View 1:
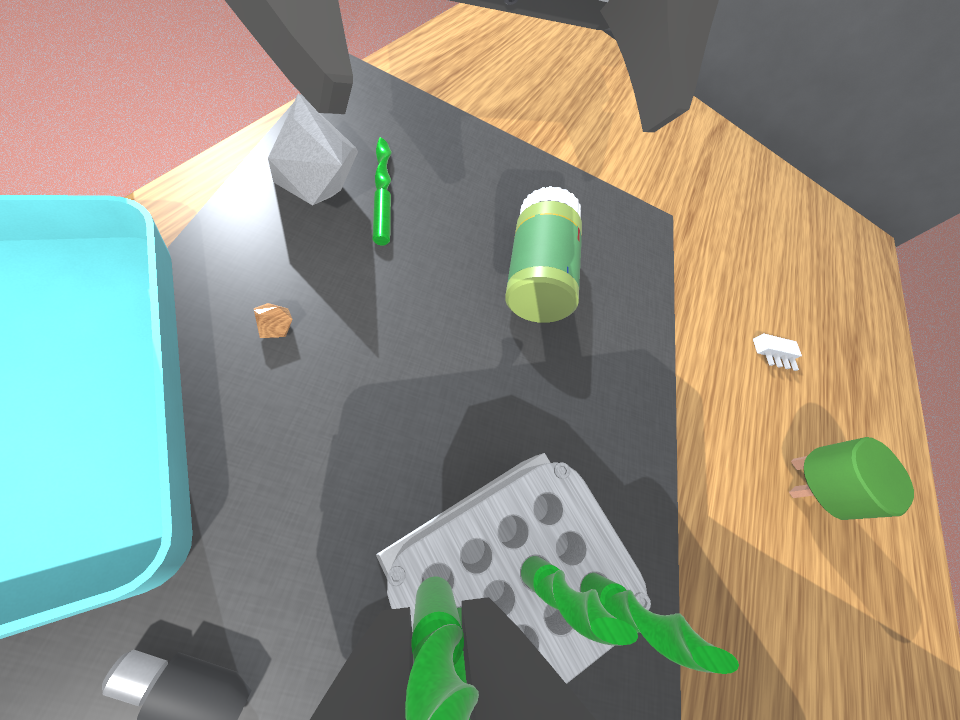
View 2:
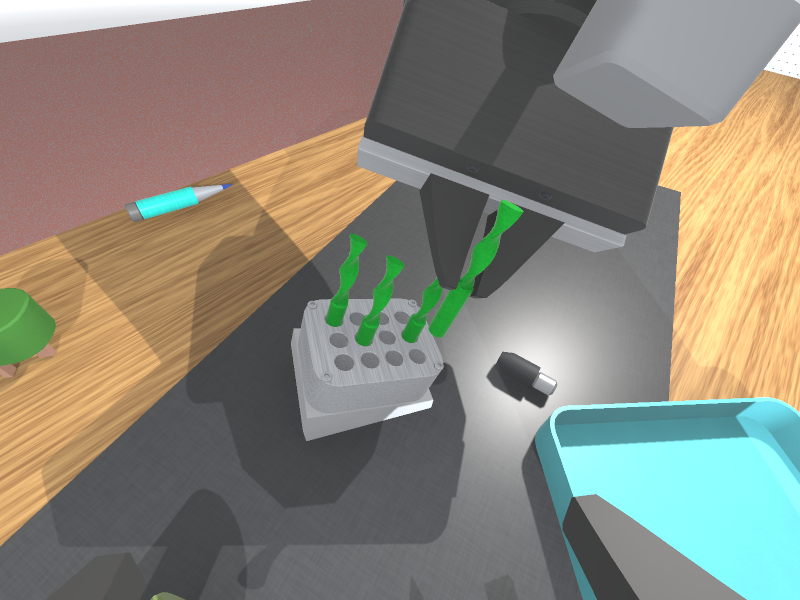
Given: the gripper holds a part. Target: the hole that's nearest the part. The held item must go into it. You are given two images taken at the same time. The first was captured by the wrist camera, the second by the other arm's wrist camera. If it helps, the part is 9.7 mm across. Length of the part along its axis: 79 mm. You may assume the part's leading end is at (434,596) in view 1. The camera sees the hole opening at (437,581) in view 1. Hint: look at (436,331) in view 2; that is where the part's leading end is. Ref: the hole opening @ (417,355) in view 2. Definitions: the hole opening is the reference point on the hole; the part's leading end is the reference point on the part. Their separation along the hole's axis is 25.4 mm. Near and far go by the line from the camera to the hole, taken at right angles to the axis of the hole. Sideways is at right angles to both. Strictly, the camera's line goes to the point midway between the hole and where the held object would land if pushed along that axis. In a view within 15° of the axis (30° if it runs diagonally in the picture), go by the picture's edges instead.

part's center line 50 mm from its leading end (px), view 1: (440,677)
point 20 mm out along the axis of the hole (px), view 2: (430,334)
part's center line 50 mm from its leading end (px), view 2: (478,261)
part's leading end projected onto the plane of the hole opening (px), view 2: (419,358)
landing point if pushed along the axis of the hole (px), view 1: (433,577)
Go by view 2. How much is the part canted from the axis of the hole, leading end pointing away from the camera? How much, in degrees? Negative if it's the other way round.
0
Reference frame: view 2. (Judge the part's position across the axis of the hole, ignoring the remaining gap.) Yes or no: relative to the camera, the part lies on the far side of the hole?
No
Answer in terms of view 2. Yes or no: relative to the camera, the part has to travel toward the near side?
No
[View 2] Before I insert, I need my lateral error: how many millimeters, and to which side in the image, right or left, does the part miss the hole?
1.9 mm, right
